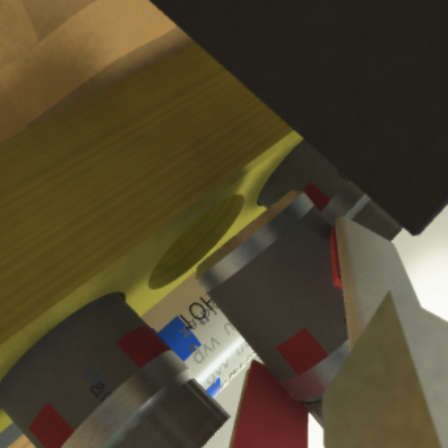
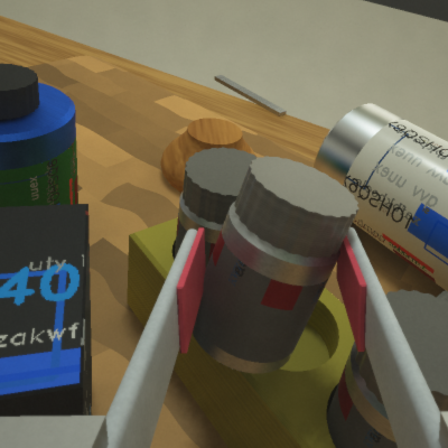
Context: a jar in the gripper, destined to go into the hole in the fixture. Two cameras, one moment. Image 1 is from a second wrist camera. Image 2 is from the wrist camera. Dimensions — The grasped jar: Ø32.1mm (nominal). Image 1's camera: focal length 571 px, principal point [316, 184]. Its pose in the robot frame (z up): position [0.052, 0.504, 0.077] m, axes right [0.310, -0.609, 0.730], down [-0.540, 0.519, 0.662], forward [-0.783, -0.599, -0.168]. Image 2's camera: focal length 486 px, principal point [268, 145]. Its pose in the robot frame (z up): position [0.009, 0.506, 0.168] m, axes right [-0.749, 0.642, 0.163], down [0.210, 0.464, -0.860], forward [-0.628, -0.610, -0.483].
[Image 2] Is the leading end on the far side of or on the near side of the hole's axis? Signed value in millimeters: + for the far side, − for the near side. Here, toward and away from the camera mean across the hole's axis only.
-17
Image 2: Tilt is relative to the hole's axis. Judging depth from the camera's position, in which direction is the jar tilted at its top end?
Away from the camera's position
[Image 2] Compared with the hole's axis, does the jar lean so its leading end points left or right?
Left
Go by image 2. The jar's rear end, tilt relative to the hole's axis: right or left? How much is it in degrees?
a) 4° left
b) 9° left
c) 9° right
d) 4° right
c
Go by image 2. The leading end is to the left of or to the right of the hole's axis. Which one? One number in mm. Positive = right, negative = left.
-14
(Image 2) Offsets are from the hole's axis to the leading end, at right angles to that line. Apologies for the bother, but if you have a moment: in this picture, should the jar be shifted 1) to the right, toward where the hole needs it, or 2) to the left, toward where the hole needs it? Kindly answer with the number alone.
1
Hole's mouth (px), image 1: [198, 242]
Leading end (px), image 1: [244, 227]
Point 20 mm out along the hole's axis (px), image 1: [252, 294]
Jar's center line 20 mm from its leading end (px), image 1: [298, 293]
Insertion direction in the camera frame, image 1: [-0.73, -0.66, 0.17]
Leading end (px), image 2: [239, 333]
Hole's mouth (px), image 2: [288, 325]
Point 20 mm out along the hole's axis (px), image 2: [300, 281]
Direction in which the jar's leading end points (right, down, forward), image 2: [-0.35, 0.88, 0.31]
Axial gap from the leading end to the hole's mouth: 10 mm
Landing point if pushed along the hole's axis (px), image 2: [235, 356]
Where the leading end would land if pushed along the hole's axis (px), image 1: [213, 197]
